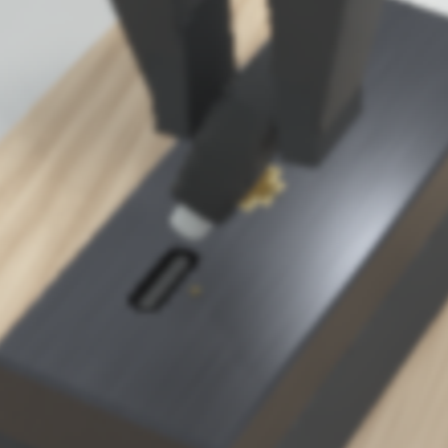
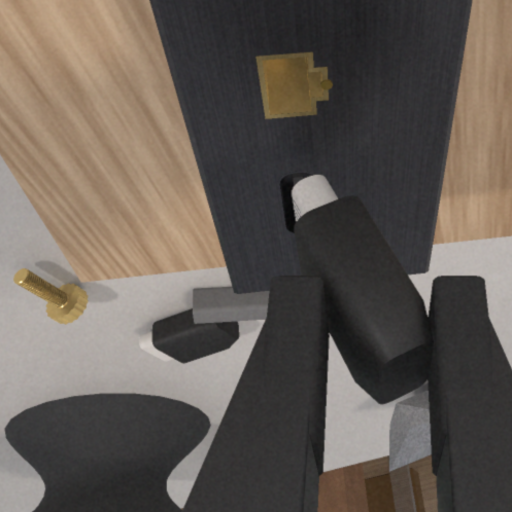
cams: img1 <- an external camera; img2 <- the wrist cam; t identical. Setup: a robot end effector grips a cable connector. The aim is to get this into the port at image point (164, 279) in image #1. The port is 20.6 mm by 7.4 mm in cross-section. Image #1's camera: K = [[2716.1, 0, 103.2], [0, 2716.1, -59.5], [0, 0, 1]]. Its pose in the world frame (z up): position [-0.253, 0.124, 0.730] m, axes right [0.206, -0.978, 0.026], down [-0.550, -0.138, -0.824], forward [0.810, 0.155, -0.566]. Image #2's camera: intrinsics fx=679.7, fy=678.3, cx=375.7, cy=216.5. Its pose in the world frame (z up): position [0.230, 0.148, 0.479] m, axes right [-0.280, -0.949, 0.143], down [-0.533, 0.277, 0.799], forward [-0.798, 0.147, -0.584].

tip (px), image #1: (206, 203)
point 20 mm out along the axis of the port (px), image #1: (168, 196)
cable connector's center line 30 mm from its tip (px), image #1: (261, 100)
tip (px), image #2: (311, 209)
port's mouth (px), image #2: (300, 204)
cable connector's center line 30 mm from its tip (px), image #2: (387, 343)
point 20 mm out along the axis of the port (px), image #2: (309, 287)
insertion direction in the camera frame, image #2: [-0.14, -0.80, 0.58]
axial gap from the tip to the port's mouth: 10.6 mm
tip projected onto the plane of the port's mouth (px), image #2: (306, 166)
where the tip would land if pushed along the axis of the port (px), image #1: (203, 246)
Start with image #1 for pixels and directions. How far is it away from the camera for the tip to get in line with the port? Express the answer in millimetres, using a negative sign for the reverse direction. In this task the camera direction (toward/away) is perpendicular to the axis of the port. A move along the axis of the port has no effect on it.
-9.9
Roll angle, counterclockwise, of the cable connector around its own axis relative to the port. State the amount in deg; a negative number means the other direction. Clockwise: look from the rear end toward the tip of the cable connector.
+1
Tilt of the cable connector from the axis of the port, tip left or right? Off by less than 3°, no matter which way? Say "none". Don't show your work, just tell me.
left
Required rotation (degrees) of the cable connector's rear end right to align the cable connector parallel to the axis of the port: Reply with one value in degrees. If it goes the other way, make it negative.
-17
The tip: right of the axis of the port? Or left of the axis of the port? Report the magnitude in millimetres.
right, 7.0 mm
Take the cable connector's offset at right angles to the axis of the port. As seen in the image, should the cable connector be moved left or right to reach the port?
Left
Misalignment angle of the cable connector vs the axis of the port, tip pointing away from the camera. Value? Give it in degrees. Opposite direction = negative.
+9
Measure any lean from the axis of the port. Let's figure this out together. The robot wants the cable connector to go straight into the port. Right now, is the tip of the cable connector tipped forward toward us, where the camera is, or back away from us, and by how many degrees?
Back away from us, 9 degrees.
